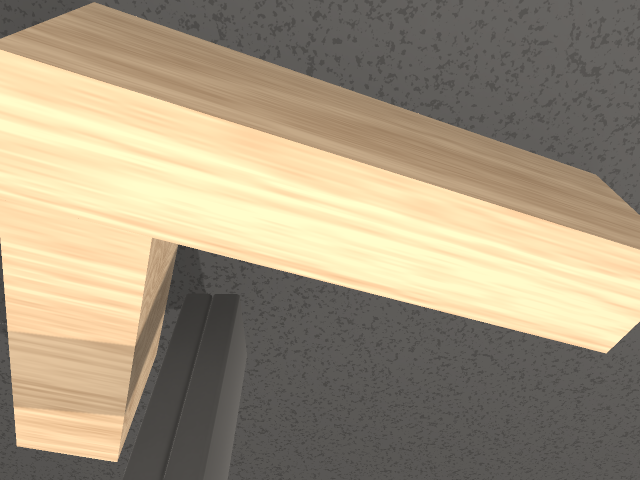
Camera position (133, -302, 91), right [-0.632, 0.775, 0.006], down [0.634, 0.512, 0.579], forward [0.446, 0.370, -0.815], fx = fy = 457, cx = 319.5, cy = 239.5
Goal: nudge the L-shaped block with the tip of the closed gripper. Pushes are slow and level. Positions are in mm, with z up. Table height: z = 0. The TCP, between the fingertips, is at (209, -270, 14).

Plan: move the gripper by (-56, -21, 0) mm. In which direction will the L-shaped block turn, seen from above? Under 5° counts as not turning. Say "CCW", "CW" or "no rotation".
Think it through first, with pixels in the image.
The push goes from (218, 325) to (290, 83).
In the image, it goes mostly up.
The center of mass is at (248, 235). Projected to the push's height, it's at (249, 229).
The push's line passes through the center of mass.
Pushing up, through the center of mass, slides it with almost no turn.
Answer: no rotation

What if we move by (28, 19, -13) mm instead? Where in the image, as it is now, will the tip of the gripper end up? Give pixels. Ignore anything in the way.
(231, 371)
